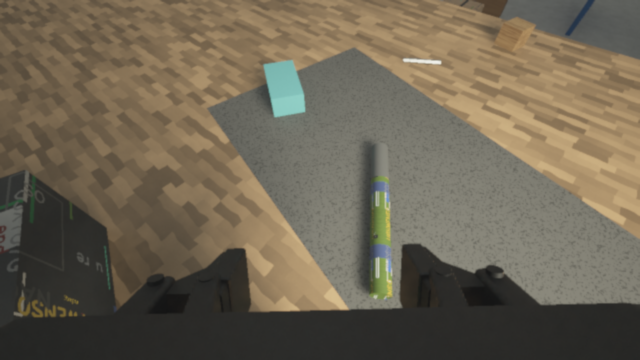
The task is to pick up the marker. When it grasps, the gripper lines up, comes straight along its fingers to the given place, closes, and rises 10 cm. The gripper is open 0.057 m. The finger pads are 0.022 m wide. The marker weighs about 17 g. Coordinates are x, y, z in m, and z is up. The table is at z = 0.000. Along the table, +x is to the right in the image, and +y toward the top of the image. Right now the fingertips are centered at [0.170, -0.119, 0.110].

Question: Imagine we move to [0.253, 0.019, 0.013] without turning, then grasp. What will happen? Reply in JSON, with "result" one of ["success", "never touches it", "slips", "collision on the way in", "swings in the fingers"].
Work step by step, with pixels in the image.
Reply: Open fingertips: [382, 159] and [444, 158]
Their height above the table: 0.013 m
Way in: a finger hits the marker at [381, 177].
Answer: {"result": "collision on the way in"}
